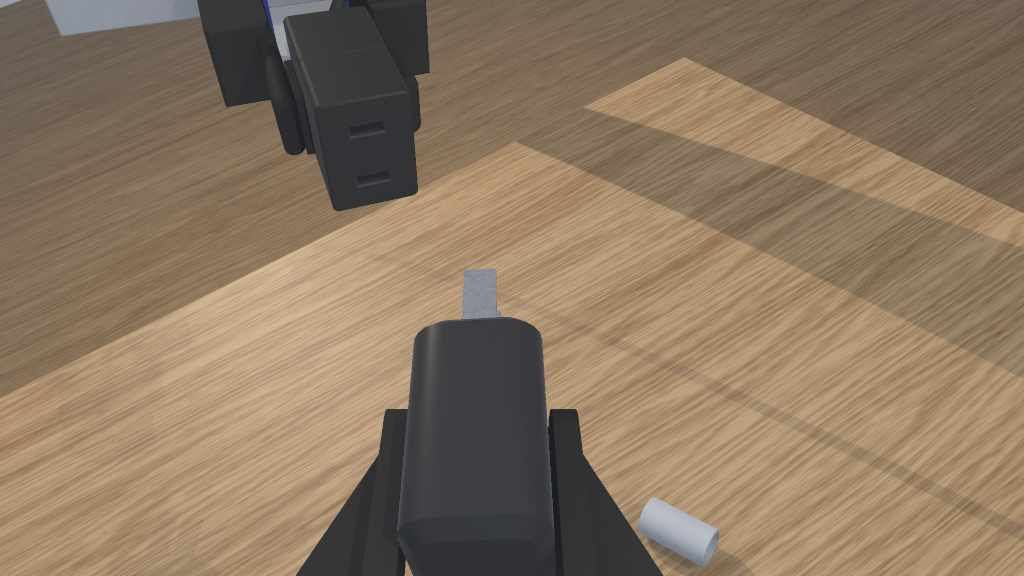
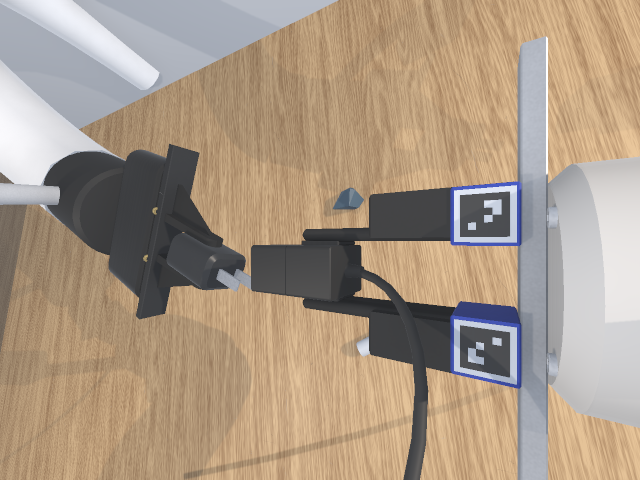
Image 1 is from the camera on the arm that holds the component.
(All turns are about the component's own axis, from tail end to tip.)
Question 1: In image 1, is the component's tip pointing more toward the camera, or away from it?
Away
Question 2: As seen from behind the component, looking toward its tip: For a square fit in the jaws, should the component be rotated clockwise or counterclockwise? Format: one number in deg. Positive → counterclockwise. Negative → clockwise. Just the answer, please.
-6
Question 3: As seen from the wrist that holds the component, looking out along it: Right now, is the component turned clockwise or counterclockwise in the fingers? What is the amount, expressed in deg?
6° counterclockwise
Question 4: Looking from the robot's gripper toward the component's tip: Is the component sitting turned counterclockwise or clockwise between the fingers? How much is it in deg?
6° counterclockwise
